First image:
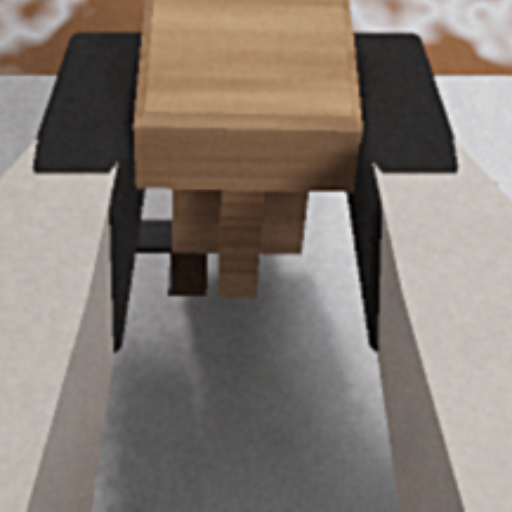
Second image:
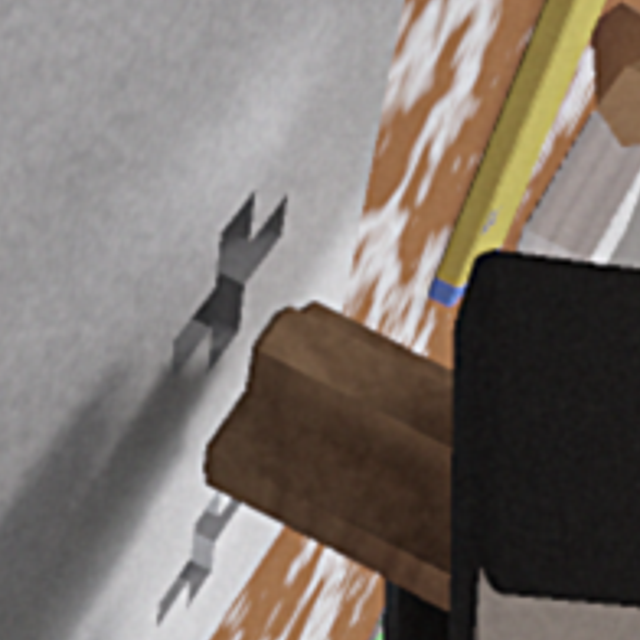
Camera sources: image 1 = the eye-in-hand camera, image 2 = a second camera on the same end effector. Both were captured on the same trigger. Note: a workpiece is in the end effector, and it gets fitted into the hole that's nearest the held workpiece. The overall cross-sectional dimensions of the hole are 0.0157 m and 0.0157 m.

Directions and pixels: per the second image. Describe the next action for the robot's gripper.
Swing the workpiece's back end 2 degrees to the near side, pivoting on its tip. Shift the workpiece 5.6 mm toward the top of the picture and 3.4 mm to the near side. Then push it straight in.
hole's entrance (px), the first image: (189, 236)
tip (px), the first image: (237, 239)
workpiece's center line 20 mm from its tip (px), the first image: (242, 138)
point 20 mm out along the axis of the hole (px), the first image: (184, 140)
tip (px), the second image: (252, 385)
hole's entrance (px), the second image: (230, 285)
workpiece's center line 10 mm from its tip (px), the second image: (375, 449)
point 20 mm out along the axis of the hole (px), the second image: (485, 413)
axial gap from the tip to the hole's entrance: 3.8 mm
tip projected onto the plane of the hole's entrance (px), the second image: (206, 362)
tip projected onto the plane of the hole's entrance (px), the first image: (237, 256)
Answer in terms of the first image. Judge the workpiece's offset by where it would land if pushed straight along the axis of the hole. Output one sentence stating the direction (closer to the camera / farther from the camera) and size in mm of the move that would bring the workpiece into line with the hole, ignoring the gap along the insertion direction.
Move it 3.0 mm farther from the camera.
